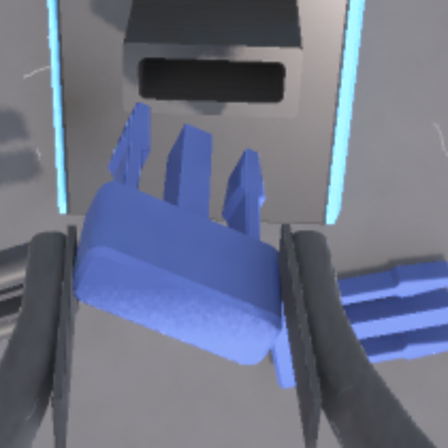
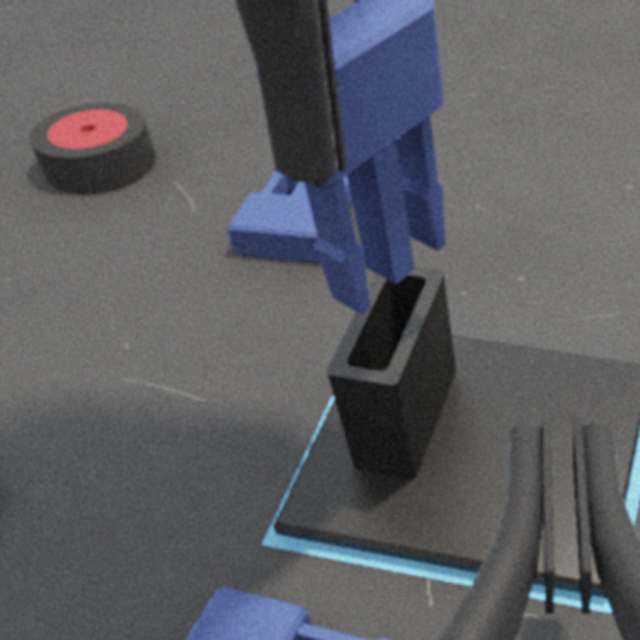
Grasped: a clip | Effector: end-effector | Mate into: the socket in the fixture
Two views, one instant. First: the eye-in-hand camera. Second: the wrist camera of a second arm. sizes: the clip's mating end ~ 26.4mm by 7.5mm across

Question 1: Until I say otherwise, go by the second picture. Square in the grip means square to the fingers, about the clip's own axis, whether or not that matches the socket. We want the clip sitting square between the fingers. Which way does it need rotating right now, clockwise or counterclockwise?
It needs rotating counterclockwise, by 24°.
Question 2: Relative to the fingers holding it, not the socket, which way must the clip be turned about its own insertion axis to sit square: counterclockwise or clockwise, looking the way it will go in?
Counterclockwise
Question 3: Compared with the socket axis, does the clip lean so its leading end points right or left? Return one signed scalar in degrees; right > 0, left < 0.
0
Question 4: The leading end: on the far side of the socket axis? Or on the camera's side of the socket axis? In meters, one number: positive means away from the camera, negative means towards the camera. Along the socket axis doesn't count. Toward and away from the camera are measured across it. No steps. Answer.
-0.0047
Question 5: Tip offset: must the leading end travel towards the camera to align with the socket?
No
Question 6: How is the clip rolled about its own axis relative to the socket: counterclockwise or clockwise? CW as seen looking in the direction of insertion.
Clockwise
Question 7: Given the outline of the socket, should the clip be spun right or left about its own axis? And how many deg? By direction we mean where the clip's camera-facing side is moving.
Right, 24°
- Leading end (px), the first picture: (190, 144)
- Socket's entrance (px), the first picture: (211, 80)
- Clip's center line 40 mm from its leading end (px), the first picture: (179, 279)
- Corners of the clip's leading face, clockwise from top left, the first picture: (137, 100), (259, 153), (240, 185), (120, 135)
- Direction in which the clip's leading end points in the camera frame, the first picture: [0.07, -0.56, 0.83]
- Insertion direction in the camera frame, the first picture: [0.07, -0.56, 0.83]
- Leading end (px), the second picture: (390, 270)
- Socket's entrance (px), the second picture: (387, 319)
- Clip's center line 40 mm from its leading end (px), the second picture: (355, 76)
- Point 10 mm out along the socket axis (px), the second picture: (380, 283)
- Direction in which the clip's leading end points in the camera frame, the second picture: [0.01, 0.63, 0.77]
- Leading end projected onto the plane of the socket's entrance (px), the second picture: (402, 333)
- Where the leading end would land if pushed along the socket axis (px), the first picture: (193, 99)
